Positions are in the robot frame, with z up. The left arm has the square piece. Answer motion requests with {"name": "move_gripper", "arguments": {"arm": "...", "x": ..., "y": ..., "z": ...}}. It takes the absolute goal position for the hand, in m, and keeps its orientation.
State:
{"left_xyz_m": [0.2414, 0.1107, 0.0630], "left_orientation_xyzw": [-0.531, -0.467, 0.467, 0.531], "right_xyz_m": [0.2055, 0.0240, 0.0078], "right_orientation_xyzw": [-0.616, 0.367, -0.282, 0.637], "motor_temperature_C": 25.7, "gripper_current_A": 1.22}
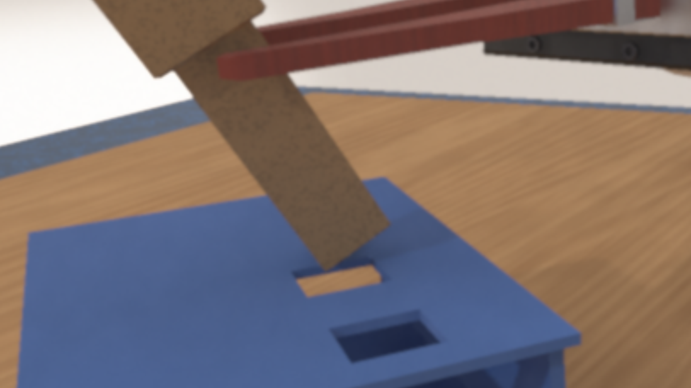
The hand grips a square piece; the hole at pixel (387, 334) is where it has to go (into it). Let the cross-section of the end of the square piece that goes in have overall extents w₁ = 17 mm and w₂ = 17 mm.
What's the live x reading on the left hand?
0.2414

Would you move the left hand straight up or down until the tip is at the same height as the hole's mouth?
{"name": "move_gripper", "arguments": {"arm": "left", "x": 0.2414, "y": 0.1107, "z": 0.0572}}

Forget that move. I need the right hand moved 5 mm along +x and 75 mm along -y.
{"name": "move_gripper", "arguments": {"arm": "right", "x": 0.2105, "y": -0.0510, "z": 0.0078}}
